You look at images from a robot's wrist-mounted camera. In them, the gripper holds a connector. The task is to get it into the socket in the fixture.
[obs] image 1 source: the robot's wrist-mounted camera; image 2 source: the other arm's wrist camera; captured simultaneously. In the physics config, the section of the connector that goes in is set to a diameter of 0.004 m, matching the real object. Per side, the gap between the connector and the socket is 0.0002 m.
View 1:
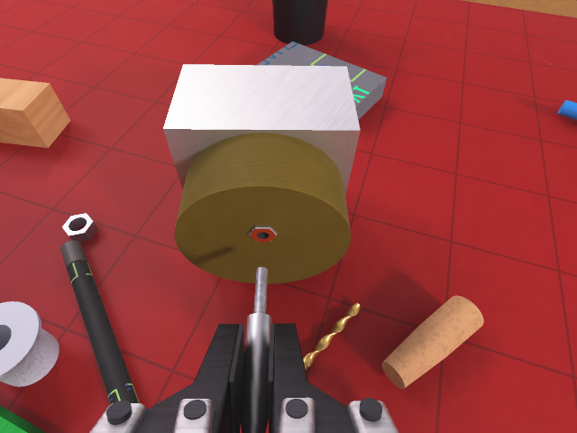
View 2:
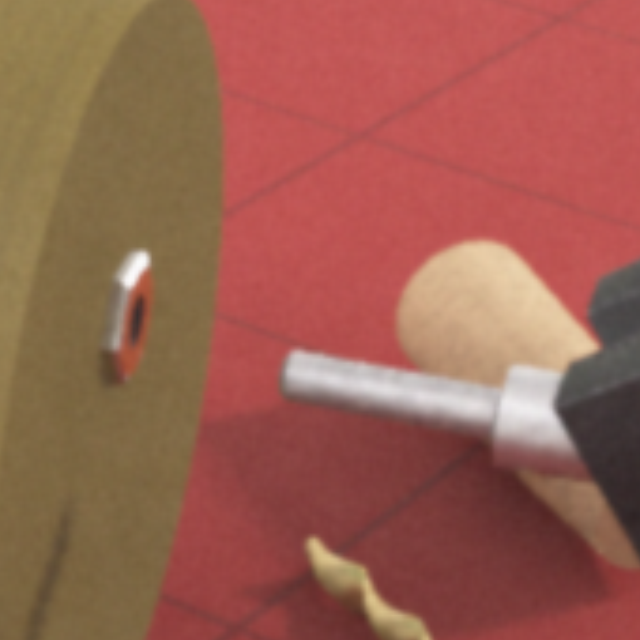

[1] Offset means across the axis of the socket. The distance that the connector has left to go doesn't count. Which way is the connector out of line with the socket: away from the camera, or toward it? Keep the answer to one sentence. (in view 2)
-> It is out of line away from the camera.
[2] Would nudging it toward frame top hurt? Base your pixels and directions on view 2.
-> No
